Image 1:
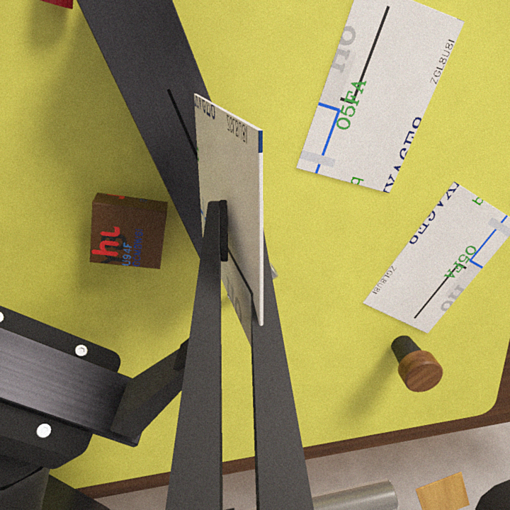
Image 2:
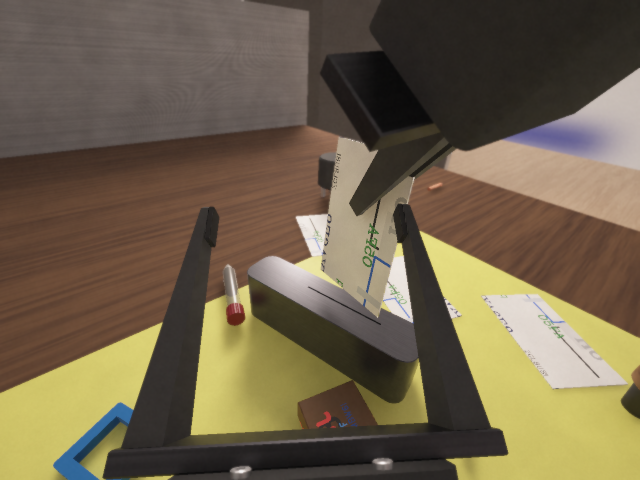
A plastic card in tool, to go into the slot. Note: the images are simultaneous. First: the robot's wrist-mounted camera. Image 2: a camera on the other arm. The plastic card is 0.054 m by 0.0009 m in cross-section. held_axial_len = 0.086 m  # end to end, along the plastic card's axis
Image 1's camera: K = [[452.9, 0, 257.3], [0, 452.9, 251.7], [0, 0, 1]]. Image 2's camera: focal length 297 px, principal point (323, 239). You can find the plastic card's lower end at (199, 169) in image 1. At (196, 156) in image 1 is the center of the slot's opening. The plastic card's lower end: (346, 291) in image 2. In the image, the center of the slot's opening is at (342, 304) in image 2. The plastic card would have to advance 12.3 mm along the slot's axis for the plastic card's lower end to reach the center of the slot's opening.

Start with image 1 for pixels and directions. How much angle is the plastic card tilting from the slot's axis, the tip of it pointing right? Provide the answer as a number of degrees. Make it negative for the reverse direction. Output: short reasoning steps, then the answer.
Tip at (199, 169)
50 mm back along its center line: (226, 210)
If it were straight, that would be at (205, 219)
The difference has a component of 21.5 px right
At about 3.59 px/mm, that's 21.5 / 3.59 = 6.0 mm
Its back end leans asin(6.0 / 50) = 7° that way, so its tip points left
So: -7
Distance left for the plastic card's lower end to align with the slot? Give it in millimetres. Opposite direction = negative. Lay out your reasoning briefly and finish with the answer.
Tip at (199, 169), slot at (196, 156)
Gap along the axis ≈ 12.3 mm
Pushed straight in, it lands at (198, 160)
Its miss has a component of 1.5 px right
Scale that way ≈ 2.52 px/mm
Offset = 1.5 / 2.52 = 0.6 mm
So: +0.6
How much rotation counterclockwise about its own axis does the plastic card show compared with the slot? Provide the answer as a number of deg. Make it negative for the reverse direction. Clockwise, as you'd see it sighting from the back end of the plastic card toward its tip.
-20
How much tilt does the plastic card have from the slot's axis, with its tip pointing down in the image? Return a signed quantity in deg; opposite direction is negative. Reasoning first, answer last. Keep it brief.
Tip at (199, 169)
50 mm back along its center line: (226, 210)
If it were straight, that would be at (205, 219)
The difference has a component of 8.2 px up in the image
At about 3.33 px/mm, that's 8.2 / 3.33 = 2.5 mm
Its back end leans asin(2.5 / 50) = 3° that way, so its tip points down in the image
So: +3
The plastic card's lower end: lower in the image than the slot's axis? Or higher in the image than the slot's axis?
Lower
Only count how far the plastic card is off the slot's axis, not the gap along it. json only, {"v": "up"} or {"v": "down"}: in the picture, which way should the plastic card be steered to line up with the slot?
{"v": "up"}
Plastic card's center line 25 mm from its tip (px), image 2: (353, 255)
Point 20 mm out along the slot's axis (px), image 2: (345, 280)
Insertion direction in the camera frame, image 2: [-0.05, 0.85, 0.53]
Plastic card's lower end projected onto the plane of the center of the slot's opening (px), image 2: (344, 305)
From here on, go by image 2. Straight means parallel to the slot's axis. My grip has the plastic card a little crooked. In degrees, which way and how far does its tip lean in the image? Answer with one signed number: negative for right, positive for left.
3°
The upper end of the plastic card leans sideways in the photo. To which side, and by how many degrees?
Right, 3°
